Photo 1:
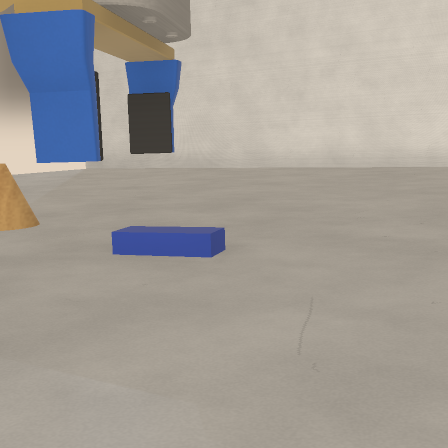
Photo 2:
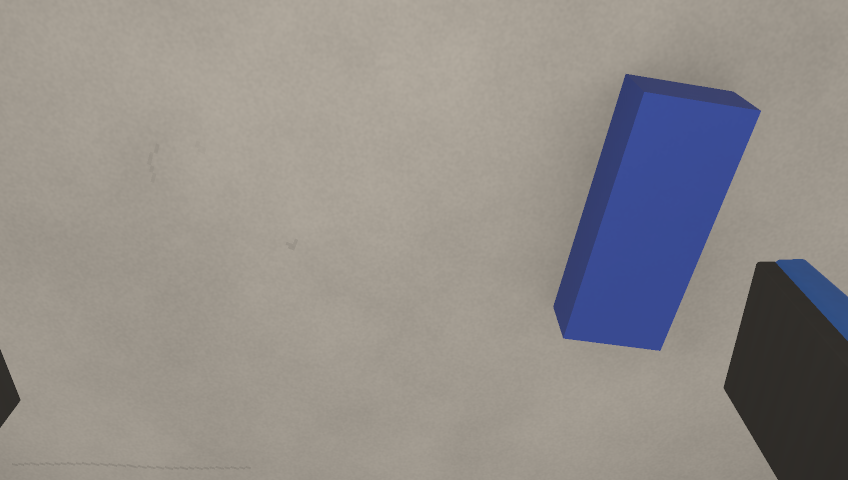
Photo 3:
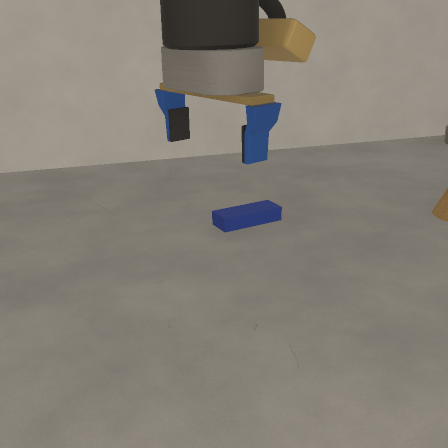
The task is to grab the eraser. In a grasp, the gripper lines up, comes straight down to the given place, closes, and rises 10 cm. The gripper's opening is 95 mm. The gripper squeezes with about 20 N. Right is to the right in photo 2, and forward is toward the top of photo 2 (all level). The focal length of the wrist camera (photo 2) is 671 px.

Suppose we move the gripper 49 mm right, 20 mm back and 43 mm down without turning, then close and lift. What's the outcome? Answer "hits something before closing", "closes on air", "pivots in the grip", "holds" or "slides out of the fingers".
holds

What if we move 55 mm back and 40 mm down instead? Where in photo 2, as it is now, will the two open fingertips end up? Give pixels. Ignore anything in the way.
[174, 428] and [604, 420]

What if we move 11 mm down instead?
[42, 290] and [704, 279]
